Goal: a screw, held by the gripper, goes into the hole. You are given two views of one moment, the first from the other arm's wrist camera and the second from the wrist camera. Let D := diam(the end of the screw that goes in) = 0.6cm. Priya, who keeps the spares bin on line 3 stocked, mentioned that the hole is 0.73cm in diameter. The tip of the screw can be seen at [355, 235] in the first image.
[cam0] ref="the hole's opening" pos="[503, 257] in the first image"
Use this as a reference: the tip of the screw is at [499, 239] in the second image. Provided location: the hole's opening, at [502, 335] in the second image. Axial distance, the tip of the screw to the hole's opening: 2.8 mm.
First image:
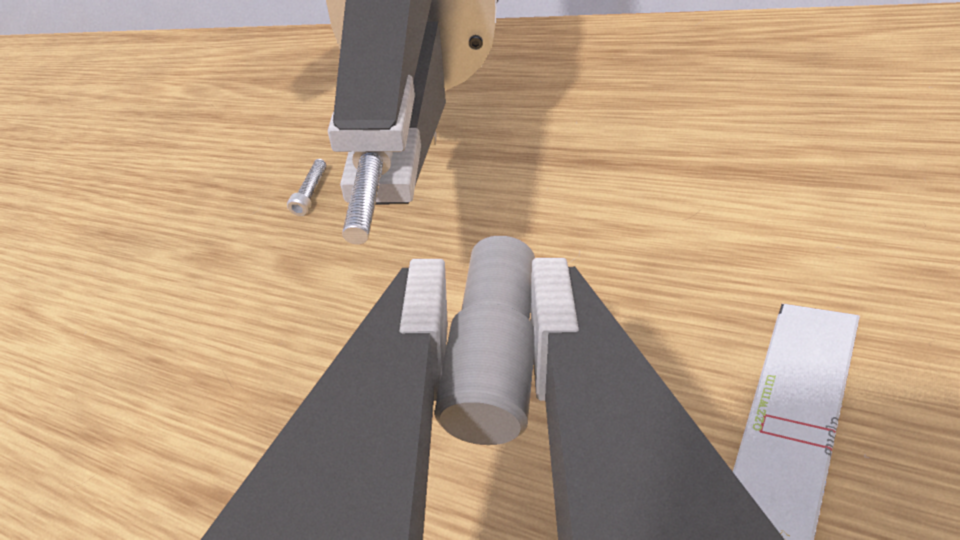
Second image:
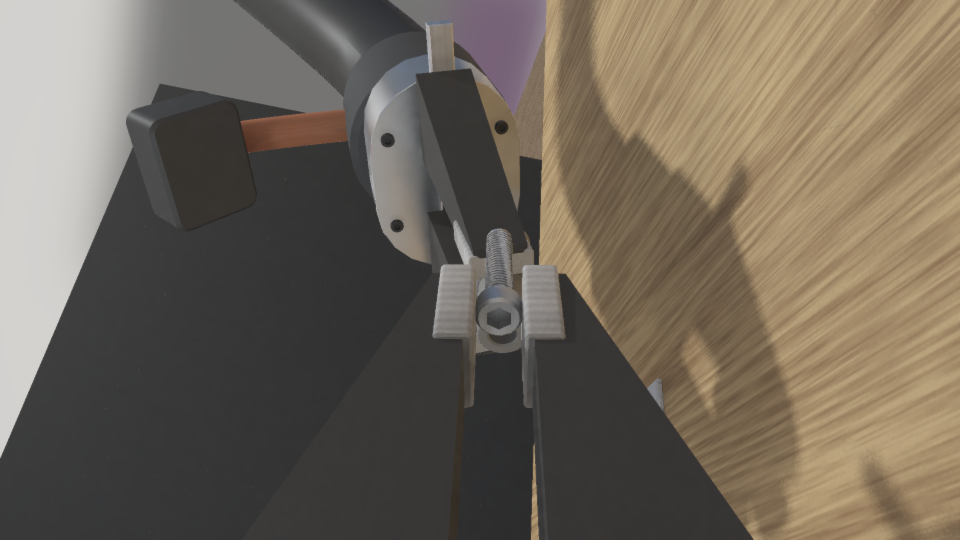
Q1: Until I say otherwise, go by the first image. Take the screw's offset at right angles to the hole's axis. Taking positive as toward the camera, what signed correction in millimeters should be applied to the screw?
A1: +7 mm

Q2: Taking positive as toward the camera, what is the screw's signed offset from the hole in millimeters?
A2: -7 mm

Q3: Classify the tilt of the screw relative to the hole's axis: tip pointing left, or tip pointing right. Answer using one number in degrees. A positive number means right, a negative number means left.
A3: +5

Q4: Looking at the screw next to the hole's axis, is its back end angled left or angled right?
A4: Left

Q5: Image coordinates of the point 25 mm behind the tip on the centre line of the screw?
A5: [371, 162]

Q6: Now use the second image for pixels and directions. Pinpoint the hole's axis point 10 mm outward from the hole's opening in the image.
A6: [503, 362]

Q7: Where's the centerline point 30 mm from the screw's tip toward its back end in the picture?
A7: [498, 318]

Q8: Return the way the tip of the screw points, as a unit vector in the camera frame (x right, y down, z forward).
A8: [0.02, -0.55, 0.83]

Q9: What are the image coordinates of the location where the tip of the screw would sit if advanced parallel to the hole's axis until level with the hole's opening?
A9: [499, 232]

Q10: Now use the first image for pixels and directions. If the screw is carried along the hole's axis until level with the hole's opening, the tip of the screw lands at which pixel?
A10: [352, 244]

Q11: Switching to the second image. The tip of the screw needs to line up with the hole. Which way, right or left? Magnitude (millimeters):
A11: Right, 1 mm
